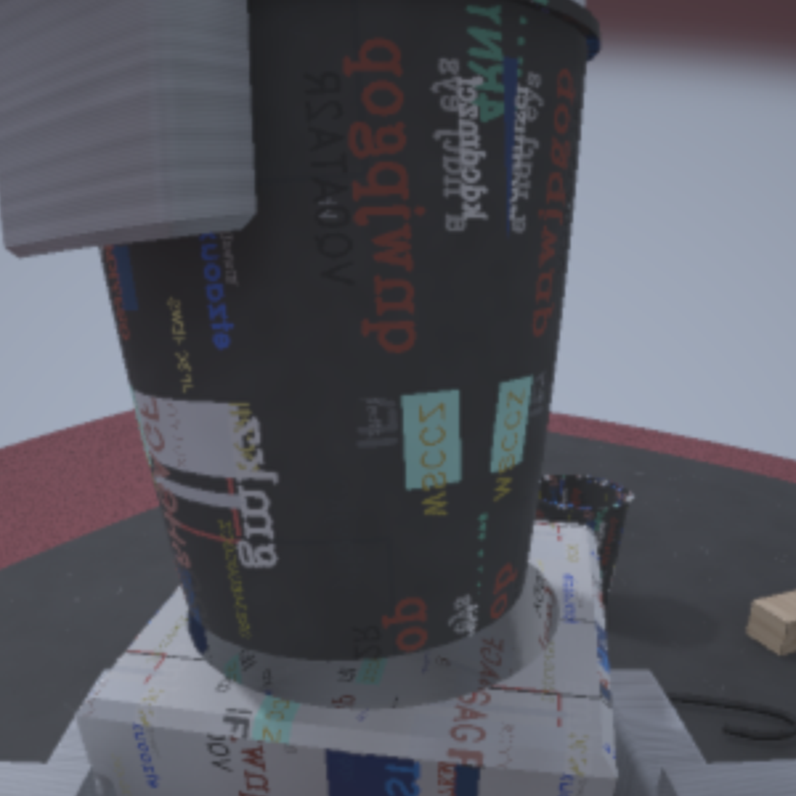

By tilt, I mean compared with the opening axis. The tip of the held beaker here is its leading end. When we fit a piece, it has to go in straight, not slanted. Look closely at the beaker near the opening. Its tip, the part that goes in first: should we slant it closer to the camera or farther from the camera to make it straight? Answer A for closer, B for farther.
B
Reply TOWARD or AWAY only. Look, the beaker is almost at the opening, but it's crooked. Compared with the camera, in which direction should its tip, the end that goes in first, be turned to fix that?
AWAY
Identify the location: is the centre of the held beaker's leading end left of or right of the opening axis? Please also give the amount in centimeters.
left, 0.25 cm
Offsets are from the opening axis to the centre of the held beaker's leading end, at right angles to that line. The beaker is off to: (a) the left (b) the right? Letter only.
a
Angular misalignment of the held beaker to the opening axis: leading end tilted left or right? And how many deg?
right, 1°
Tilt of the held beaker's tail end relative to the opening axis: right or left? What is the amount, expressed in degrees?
left, 1°
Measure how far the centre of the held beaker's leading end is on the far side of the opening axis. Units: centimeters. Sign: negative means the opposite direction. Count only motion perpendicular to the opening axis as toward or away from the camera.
-0.20
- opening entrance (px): [372, 596]
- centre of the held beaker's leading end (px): [354, 571]
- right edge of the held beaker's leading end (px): [521, 564]
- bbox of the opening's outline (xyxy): [187, 522, 558, 709]
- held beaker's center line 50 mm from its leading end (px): [333, 194]
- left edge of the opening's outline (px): [189, 604]
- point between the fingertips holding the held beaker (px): [340, 218]
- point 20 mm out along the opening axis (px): [369, 464]
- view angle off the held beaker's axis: 65°
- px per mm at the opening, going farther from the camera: 3.4
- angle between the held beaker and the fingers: 2°
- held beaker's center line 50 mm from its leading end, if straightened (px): [341, 193]
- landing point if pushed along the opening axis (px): [355, 604]
